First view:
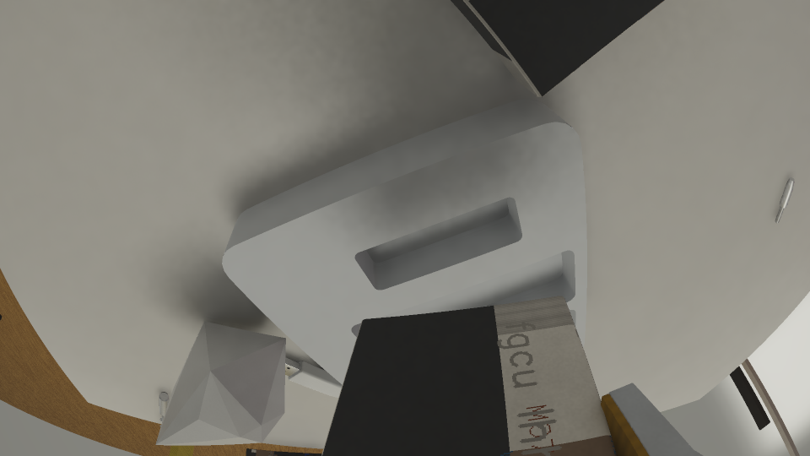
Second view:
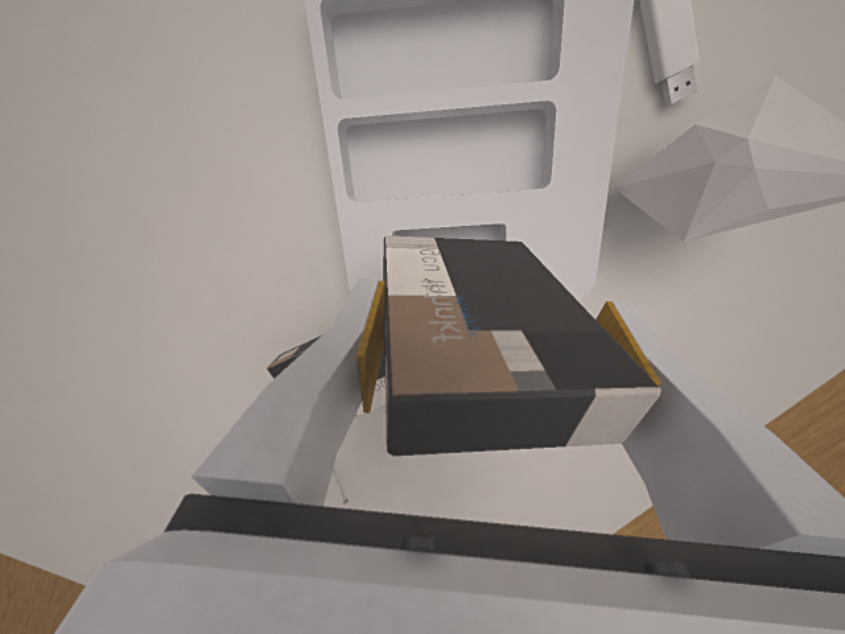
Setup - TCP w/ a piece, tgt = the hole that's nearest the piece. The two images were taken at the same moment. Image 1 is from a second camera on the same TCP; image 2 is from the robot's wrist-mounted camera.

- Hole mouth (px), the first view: (441, 247)
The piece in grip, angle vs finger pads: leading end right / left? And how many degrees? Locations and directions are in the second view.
Left, 10 degrees
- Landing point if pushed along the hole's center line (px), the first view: (441, 248)
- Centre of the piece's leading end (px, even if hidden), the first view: (465, 333)
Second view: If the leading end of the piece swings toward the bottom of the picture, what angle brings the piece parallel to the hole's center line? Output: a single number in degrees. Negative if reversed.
14
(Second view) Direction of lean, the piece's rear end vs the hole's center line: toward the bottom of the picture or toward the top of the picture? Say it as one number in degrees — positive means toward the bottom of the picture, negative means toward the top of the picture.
14
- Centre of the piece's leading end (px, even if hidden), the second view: (452, 260)
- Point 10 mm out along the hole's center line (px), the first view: (446, 266)
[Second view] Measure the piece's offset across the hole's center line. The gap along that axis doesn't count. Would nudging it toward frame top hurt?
Yes
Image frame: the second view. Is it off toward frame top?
Yes
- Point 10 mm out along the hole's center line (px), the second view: (449, 251)
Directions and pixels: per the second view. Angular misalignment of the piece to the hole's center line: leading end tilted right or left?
Left
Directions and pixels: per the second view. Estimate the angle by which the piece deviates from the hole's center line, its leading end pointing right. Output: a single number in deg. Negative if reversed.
-9
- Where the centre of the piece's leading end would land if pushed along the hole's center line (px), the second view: (449, 246)
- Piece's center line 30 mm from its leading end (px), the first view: (466, 418)
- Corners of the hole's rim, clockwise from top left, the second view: (391, 230), (506, 223), (505, 265), (395, 271)
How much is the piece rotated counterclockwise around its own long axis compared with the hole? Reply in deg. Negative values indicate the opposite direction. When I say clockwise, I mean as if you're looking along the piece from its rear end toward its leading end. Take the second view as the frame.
-8
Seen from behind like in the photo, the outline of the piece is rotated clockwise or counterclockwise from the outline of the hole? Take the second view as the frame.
clockwise
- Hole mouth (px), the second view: (449, 248)
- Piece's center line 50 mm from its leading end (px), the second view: (484, 333)
